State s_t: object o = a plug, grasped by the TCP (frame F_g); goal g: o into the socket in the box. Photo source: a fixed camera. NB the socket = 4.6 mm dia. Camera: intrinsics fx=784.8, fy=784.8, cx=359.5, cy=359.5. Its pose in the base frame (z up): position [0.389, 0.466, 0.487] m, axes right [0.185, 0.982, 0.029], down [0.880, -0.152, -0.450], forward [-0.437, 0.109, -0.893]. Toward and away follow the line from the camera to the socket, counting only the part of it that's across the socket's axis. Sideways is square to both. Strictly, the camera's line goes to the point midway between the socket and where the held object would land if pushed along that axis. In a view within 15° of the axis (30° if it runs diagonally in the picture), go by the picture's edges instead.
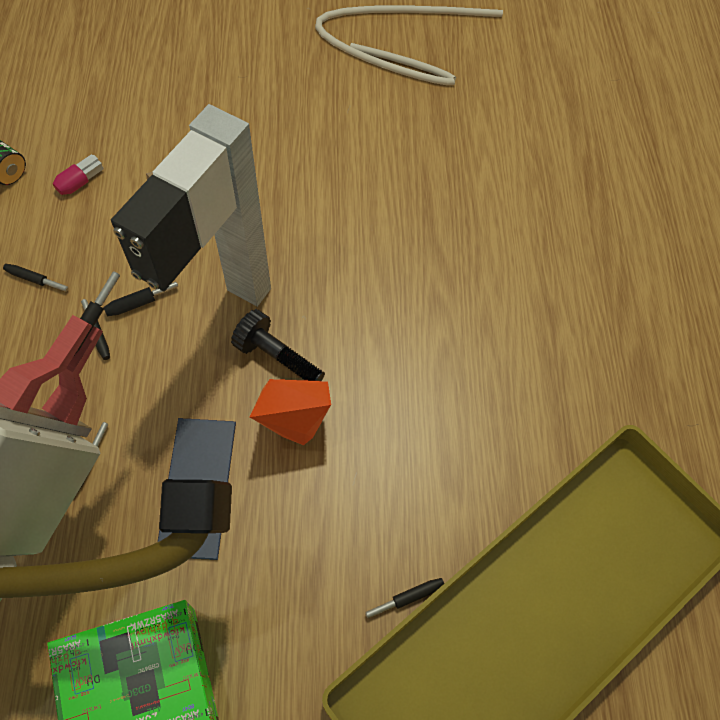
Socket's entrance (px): [135, 251]
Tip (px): [117, 273]
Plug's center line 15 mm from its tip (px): [100, 299]
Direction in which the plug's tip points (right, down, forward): [0.49, -0.87, 0.11]
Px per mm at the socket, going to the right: 2.1
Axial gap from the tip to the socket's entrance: 14.7 mm
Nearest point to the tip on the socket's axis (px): [116, 272]
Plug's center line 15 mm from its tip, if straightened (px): [97, 295]
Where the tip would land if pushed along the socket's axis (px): [135, 251]

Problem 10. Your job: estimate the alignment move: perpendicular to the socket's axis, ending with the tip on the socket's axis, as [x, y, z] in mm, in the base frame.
[-0.2, -0.2, 0.0]

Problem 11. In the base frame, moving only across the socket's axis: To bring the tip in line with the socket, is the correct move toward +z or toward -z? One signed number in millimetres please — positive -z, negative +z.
0.0

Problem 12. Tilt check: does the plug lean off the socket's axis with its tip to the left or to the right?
Left

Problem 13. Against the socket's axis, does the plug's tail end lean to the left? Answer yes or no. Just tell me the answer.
No

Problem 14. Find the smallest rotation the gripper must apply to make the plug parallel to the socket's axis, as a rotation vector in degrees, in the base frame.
[-12, -13, -1]

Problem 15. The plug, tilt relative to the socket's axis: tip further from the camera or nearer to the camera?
Nearer

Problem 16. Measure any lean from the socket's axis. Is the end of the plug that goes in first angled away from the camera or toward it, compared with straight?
toward
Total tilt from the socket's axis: 18 degrees
